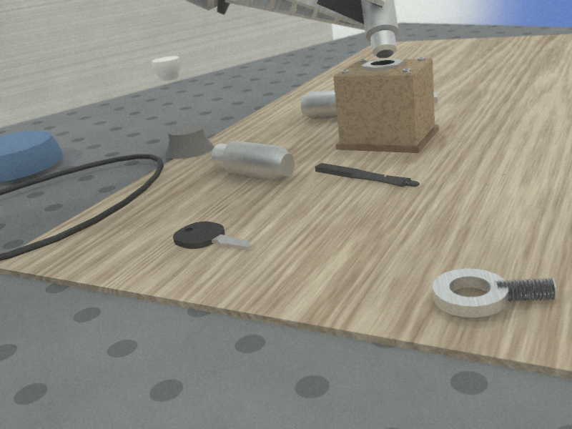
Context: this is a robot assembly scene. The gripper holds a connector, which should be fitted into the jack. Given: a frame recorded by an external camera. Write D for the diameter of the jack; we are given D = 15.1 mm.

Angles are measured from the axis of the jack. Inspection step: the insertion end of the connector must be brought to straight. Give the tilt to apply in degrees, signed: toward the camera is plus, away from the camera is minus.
-39°
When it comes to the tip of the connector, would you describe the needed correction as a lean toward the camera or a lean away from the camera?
Away
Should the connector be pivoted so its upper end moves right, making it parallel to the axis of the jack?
yes
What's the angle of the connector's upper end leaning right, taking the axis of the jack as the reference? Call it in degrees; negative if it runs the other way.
-4
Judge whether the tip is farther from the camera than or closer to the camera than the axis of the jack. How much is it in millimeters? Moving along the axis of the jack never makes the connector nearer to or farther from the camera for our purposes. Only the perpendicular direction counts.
Can't tell exactly from this view: somewhere between 6 mm closer and 7 mm farther. A closer look or another angle would help.
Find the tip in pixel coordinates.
(384,54)
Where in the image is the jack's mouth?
(382,62)
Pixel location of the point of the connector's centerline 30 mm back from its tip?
(379,11)
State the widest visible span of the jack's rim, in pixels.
25 px
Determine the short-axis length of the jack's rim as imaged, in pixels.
5 px
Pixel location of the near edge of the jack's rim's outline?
(382,65)
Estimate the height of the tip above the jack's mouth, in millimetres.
6 mm
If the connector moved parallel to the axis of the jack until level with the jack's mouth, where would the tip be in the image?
(385,63)
